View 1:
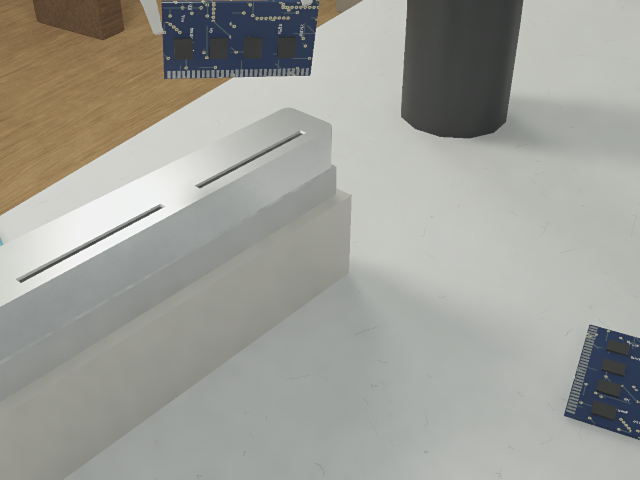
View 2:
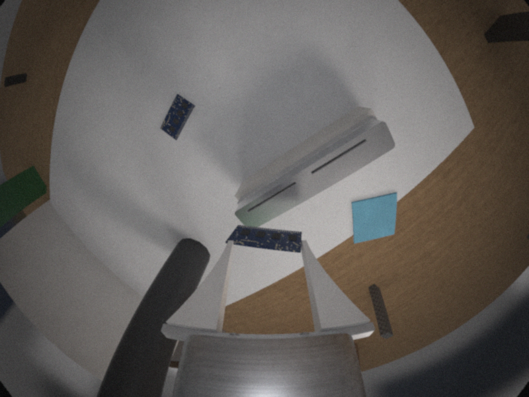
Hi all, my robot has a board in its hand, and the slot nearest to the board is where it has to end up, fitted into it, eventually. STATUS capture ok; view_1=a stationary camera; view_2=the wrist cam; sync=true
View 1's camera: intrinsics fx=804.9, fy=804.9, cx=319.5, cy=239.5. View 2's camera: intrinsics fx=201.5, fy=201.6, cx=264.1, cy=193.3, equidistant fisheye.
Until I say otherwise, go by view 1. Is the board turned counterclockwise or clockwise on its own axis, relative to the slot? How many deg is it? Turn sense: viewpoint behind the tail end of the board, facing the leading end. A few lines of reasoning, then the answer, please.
Across its leading end, its midline runs from [166, 78] to [307, 74]
Matched to the slot, that would run from [184, 103] to [287, 51]
So it's rolled about 37° clockwise
Answer: Clockwise, 37°
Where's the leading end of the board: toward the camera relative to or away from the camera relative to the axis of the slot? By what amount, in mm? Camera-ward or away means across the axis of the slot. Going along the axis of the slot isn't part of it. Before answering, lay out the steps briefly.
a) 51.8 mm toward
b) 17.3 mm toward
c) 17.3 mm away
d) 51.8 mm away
View 1: leading end at [238, 76], slot at [253, 157]
View 2: leading end at [269, 229], slot at [270, 198]
Let g be the gap along the axis, d the offset away from view 1's camera, and s the offset to the right in view 1
s ≈ -4.3 mm
In view 1 it looks 34.2 mm out along the axis: 0.87 g + 0.5 d = 34.2
In view 2 it looks 28.9 mm out along the axis: 0.48 g + 0.87 d + 0.06 s = 28.9
Solving: g = 29.4 mm, d = 17.3 mm
Answer: c
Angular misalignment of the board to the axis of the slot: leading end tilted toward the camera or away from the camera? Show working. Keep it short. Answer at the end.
Leading end at [238, 76]
30 mm back along its center line: [241, 12]
If it were straight, that would be at [234, 6]
The difference has a component of 4.9 px toward the camera
At about 0.88 px/mm, that's 4.9 / 0.88 = 5.6 mm
Its tail end leans asin(5.6 / 30) = 11° that way, so its leading end points away from the camera
Answer: Away
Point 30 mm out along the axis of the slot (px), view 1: [249, 93]
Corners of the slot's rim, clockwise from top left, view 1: [197, 185], [299, 131], [302, 133], [201, 186]
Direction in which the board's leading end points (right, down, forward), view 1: [-0.11, 0.69, 0.71]
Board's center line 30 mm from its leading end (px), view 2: [263, 244]
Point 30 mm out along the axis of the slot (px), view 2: [266, 213]
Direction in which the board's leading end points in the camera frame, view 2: [0.19, -0.27, 0.95]
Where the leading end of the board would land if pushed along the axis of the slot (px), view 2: [272, 212]
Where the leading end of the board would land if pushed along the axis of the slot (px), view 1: [242, 139]
